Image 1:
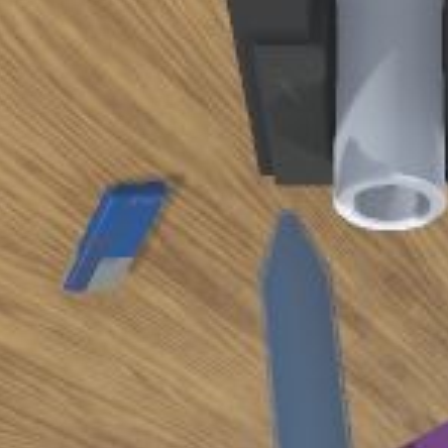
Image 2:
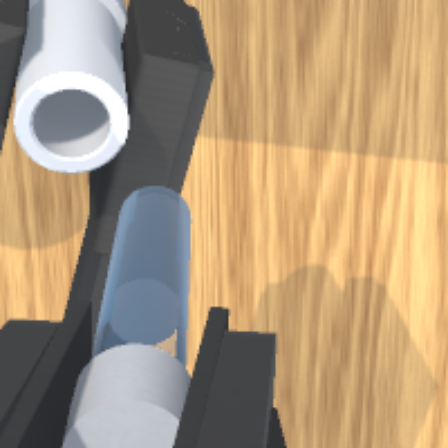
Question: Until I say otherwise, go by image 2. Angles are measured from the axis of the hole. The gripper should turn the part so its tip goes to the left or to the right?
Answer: So the tip goes to the left.
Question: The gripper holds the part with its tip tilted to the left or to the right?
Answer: The tip is tilted to the right.
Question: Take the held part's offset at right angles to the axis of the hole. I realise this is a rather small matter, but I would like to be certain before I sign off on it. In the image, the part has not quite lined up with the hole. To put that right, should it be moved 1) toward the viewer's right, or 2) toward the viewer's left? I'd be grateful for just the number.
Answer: 2
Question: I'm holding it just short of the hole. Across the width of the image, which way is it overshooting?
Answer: To the right.
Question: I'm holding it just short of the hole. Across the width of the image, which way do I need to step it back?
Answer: To the left.
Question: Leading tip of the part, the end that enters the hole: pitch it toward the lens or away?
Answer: Toward the lens
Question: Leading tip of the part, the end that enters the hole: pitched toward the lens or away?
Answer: Away
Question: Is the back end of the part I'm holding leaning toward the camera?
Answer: Yes.
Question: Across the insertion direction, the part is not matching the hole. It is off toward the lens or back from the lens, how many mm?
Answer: Back from the lens, 9 mm.
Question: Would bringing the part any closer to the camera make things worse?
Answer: No
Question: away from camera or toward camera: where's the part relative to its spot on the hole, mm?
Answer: away from camera, 9 mm
